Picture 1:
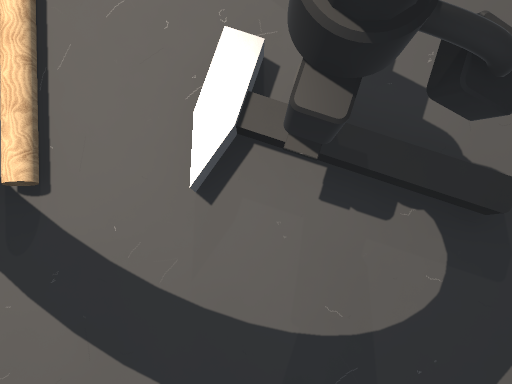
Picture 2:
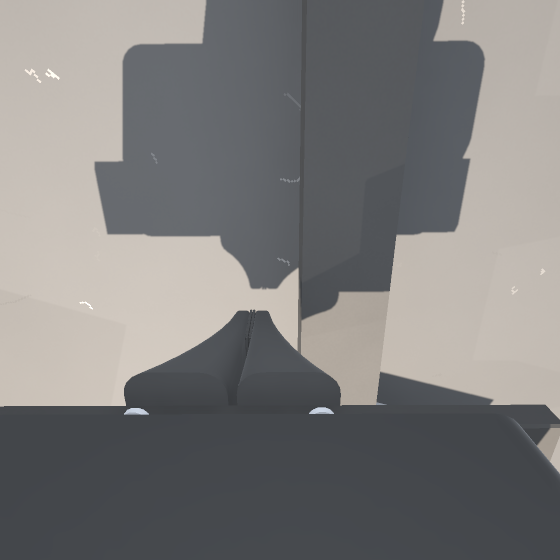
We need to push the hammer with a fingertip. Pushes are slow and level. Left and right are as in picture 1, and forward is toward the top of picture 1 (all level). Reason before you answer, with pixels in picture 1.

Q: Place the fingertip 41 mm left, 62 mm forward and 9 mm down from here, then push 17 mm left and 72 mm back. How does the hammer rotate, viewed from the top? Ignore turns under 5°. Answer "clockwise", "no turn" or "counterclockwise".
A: Center of mass: [239, 105]
Path: [262, 19] to [240, 108]
Looking along the push, its line passes 1 mm left of the center of mass.
That leaves almost no lever to turn it.
Answer: no turn
